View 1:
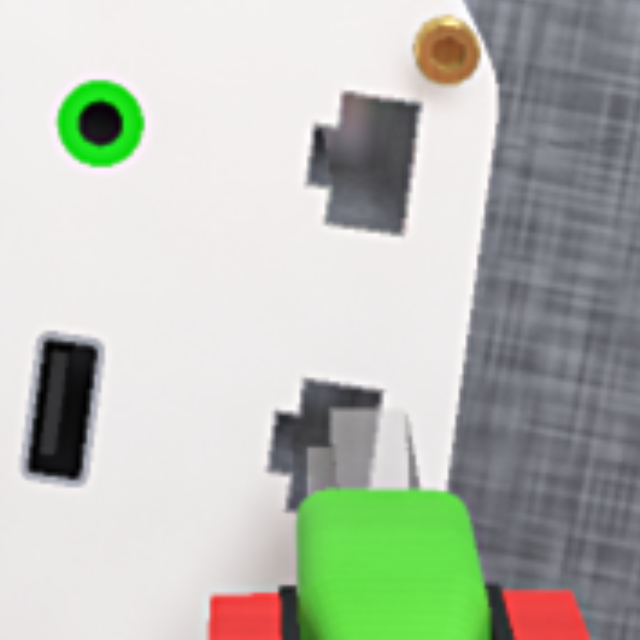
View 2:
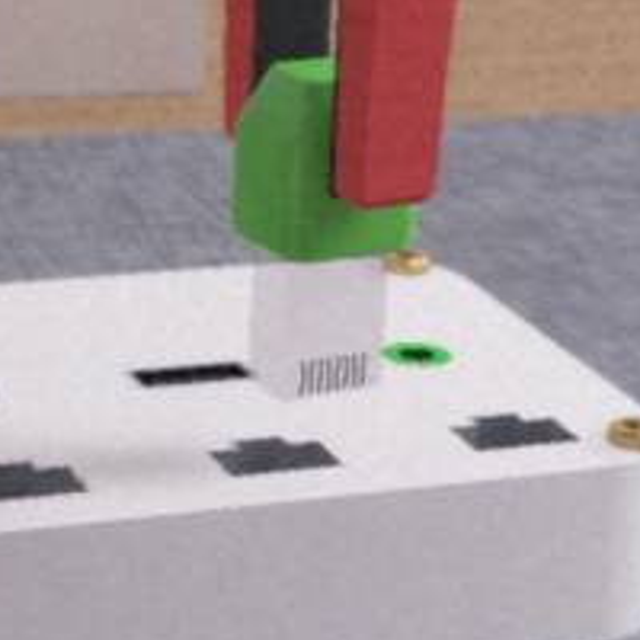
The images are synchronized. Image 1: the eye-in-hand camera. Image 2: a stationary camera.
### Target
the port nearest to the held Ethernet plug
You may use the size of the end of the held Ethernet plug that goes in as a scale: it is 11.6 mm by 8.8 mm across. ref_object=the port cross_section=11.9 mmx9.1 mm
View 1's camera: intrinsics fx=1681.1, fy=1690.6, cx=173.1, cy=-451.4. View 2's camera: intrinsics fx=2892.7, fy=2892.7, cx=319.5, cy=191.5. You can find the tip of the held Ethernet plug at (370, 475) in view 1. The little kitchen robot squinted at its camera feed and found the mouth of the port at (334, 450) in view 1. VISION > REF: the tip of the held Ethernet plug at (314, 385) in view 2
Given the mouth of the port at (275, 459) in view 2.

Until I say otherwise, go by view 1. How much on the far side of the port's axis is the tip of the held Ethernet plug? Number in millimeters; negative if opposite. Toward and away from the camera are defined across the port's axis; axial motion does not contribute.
-2.2
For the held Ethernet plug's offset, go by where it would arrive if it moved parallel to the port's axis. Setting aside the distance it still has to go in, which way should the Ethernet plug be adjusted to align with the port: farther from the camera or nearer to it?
Farther
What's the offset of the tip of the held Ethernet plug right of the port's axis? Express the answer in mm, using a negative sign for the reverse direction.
2.9
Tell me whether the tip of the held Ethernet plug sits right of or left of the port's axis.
right
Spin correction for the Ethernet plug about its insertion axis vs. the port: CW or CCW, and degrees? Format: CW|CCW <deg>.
CW 9
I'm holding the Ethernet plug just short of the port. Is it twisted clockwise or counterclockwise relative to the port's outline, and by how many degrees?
Counterclockwise, 9 degrees.
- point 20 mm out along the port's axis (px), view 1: (349, 586)
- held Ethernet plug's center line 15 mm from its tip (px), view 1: (383, 581)
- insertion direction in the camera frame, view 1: [0.03, -0.01, 1.00]
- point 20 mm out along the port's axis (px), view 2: (285, 269)
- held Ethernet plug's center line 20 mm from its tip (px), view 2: (323, 191)
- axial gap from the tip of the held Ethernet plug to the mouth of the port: 8.5 mm
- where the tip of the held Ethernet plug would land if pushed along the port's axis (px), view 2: (310, 464)
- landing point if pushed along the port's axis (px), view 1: (362, 423)
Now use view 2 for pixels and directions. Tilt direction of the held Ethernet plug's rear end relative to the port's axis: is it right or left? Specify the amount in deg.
0°
